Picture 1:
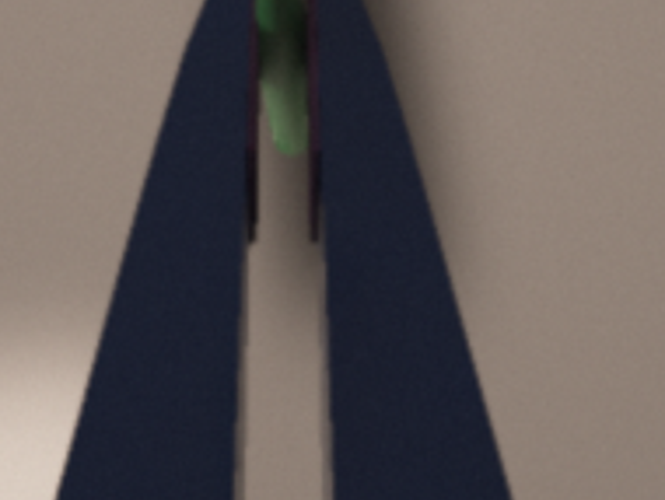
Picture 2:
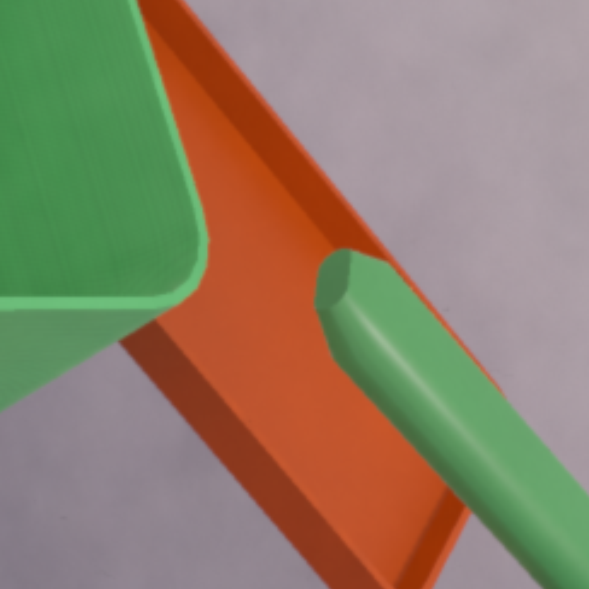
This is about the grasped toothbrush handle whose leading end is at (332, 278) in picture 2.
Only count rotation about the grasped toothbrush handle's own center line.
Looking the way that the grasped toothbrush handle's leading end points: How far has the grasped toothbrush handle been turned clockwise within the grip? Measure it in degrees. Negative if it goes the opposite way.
2
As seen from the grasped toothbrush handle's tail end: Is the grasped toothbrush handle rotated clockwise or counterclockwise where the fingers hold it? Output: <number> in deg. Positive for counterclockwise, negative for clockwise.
-2
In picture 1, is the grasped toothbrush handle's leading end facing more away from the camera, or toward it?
away
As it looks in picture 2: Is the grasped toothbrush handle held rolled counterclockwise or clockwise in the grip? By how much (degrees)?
counterclockwise, 2°
